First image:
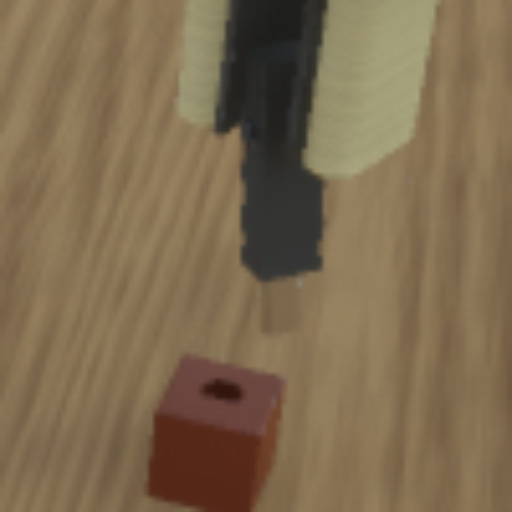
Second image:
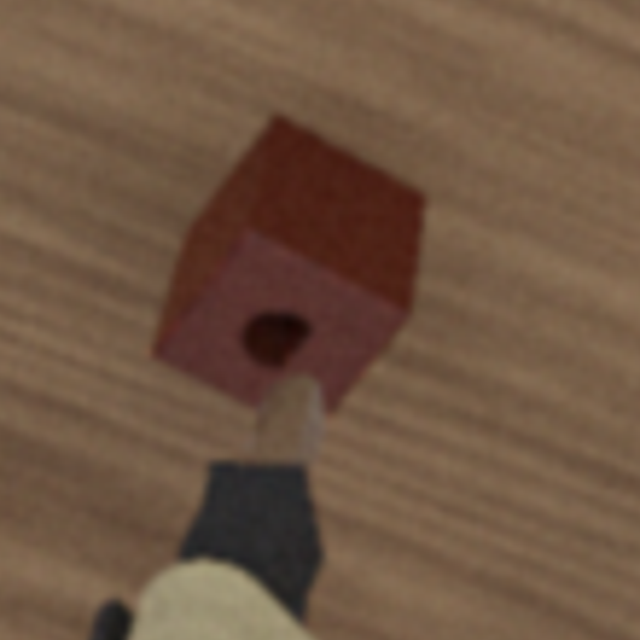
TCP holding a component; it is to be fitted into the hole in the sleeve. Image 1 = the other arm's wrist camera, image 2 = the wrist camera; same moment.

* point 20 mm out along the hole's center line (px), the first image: (241, 245)
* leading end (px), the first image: (279, 328)
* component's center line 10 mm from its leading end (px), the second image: (258, 539)
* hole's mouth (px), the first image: (222, 392)
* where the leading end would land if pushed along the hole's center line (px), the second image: (324, 284)
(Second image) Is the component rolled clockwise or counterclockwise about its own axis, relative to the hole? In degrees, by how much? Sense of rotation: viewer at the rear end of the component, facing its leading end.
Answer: counterclockwise, 40°
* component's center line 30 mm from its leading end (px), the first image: (285, 78)
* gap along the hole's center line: 1.04 cm
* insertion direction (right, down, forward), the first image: [-0.04, 0.77, 0.63]
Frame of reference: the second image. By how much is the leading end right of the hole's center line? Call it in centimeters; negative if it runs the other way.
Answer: 0.22
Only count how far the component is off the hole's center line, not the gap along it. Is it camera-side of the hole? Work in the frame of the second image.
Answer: Yes.
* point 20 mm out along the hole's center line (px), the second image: (226, 585)
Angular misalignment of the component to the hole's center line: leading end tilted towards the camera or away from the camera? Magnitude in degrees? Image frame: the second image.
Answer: towards, 5°
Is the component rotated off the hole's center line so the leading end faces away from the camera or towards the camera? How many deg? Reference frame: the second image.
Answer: towards, 5°
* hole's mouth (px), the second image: (279, 340)
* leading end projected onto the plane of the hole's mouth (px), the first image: (268, 403)
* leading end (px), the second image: (302, 401)
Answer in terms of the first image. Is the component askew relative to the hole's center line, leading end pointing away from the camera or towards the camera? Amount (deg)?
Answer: towards, 4°
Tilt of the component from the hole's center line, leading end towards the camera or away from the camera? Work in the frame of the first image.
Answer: towards
